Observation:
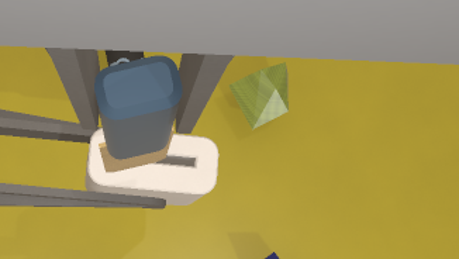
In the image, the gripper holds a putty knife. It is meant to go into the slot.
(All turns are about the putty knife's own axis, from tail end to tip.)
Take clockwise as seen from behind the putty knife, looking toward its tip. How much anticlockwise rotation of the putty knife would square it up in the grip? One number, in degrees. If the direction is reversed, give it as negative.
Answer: -15.6
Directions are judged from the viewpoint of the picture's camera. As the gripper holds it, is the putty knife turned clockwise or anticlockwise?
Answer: Anticlockwise
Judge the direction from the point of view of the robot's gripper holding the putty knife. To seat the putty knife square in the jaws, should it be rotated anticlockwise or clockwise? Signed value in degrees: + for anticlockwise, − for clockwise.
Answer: -15.6
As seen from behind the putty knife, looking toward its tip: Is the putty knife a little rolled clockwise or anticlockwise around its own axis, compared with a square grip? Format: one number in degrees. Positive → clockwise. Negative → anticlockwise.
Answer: -15.6
